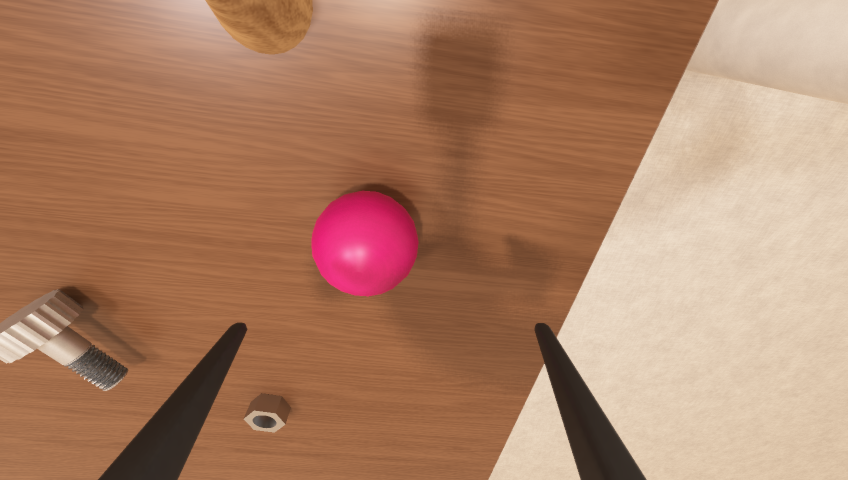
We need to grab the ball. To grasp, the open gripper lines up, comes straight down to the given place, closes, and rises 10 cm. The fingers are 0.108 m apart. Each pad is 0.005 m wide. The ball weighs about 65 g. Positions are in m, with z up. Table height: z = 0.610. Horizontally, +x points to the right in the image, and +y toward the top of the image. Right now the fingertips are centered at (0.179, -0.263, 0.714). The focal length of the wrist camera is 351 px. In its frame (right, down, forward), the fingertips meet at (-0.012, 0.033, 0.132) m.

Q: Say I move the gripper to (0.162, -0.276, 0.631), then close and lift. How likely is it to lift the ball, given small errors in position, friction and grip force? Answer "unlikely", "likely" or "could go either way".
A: likely
